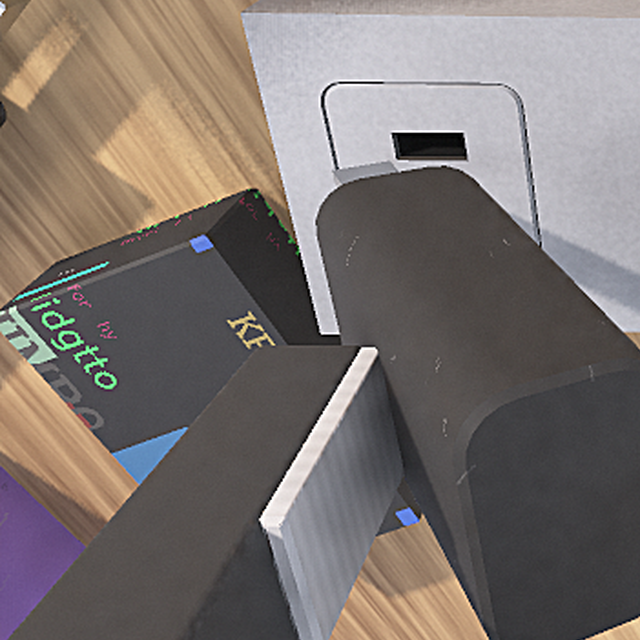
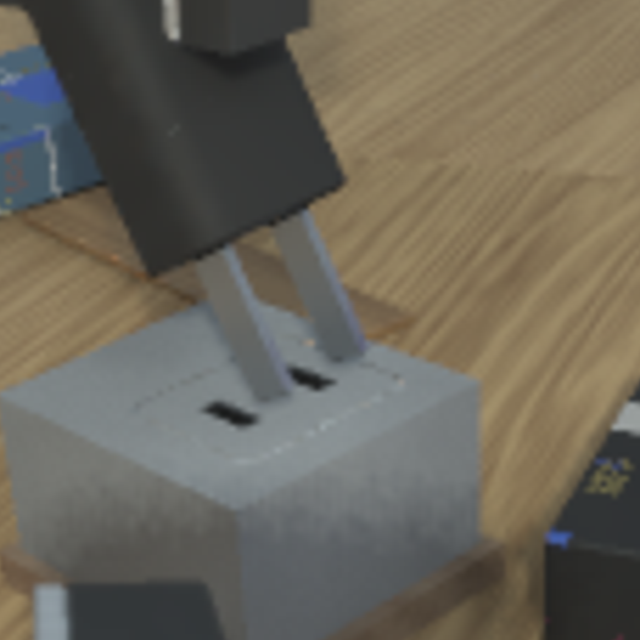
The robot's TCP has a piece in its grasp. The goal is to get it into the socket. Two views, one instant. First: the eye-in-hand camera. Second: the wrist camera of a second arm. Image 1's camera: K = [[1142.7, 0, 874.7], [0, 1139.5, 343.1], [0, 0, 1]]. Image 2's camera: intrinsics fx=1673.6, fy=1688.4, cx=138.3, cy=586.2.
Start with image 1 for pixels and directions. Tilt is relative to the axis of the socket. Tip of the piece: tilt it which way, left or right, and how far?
30° to the right
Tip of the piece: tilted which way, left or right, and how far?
30° to the left
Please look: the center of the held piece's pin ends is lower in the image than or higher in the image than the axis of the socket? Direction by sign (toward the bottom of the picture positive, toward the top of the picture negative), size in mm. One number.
+1
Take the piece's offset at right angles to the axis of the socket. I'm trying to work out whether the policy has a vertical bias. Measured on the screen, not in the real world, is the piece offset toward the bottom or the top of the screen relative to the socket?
Bottom
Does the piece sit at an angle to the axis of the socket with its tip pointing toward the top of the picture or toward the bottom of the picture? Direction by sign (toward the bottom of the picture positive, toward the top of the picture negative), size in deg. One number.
+1
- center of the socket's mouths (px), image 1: (438, 196)
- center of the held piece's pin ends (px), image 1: (372, 221)
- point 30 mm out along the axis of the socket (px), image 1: (361, 320)
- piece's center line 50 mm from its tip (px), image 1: (513, 419)
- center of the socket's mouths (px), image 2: (268, 395)
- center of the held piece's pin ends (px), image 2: (314, 377)
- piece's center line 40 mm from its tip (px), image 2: (173, 64)
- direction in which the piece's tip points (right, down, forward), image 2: [0.43, 0.89, 0.15]
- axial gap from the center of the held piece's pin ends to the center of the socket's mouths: 4 mm
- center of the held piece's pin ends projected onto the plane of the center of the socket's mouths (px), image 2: (315, 407)
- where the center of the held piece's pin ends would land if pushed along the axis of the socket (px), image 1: (382, 207)
